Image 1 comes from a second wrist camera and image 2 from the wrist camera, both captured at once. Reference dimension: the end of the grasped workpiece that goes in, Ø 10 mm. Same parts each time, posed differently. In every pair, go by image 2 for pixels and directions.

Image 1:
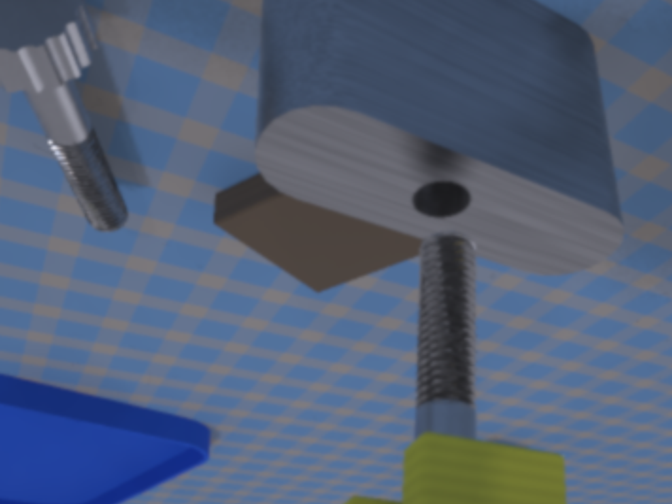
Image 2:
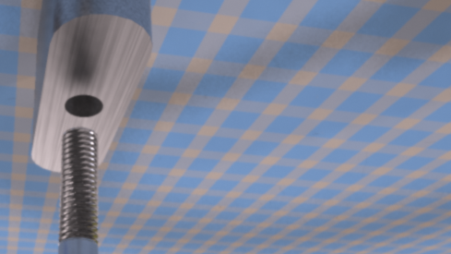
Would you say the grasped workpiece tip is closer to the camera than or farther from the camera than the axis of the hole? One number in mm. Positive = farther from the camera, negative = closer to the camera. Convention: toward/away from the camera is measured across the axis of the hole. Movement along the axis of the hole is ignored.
1.1
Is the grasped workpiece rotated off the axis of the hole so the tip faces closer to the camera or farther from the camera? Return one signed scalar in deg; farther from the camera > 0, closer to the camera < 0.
4
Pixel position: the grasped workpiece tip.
(80, 137)

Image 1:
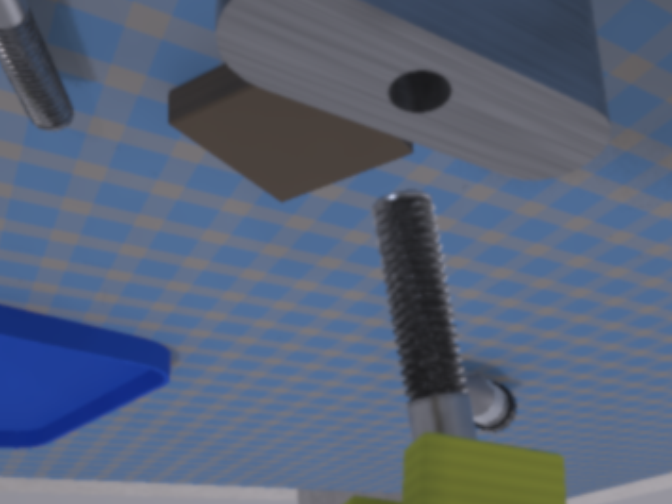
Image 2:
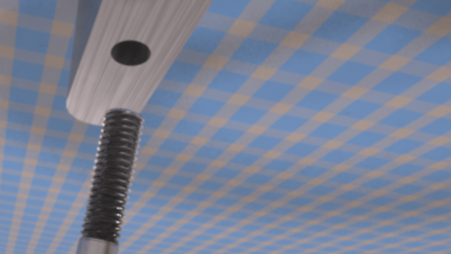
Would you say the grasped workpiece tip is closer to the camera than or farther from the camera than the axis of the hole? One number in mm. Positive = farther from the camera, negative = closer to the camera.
-4.4
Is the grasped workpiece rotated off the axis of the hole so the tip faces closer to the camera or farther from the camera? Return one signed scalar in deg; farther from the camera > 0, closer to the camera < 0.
-9
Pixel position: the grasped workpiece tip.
(124, 115)
